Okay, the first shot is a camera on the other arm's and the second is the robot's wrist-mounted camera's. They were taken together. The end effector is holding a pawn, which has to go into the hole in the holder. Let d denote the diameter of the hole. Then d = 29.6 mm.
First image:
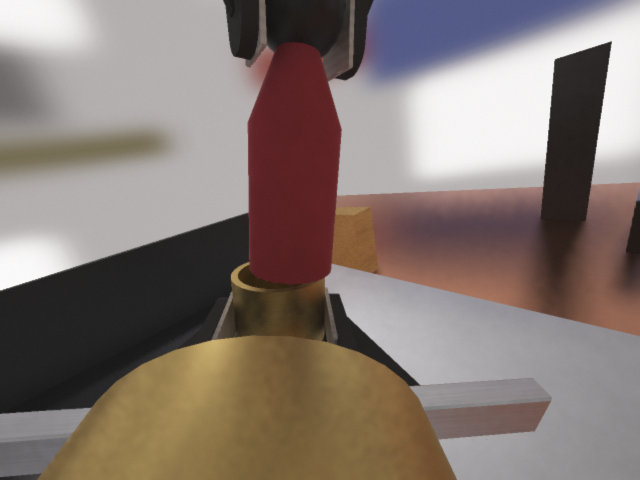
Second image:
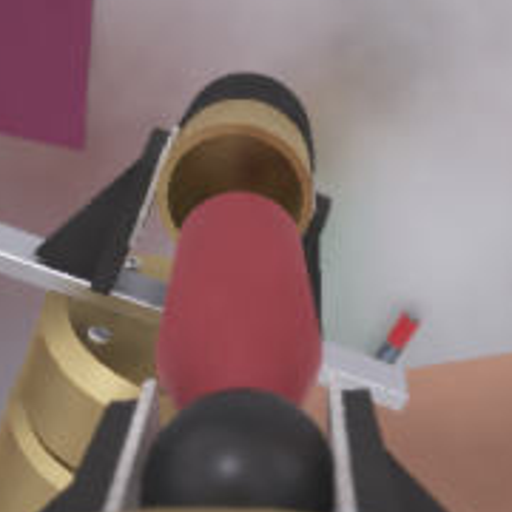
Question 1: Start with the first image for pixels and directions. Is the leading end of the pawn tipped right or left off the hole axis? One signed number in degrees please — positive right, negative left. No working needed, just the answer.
-3
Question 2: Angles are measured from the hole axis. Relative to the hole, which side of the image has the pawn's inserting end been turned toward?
Left
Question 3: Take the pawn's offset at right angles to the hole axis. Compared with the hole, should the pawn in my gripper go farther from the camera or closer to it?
It should go farther from the camera.
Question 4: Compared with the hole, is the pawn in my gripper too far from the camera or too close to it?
It's too close to the camera.
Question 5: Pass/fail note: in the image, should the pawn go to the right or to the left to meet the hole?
To the left
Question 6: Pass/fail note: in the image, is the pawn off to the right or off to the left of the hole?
Off to the right
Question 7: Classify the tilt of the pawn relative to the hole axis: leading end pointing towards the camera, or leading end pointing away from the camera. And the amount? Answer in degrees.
0 degrees
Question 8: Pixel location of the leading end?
(291, 268)
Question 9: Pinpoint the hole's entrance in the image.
(279, 271)
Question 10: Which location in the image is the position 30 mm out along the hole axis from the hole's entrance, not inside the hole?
(275, 189)
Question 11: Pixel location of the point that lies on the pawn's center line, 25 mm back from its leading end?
(293, 192)
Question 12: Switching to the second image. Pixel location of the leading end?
(239, 249)
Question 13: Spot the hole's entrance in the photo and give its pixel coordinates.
(235, 199)
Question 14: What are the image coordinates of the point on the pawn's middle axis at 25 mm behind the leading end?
(239, 303)
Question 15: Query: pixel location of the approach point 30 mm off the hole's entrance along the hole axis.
(224, 254)
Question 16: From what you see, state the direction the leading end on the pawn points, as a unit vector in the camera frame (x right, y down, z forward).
[-0.12, -0.38, 0.92]
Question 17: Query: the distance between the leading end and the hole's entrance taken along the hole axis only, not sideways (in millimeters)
5
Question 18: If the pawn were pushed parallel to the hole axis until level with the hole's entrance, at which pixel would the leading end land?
(240, 241)
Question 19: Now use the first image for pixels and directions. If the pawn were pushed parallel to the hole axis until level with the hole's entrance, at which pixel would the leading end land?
(291, 280)
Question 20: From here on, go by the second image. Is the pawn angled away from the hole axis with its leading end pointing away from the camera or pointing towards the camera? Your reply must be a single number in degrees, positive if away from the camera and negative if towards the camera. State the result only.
0
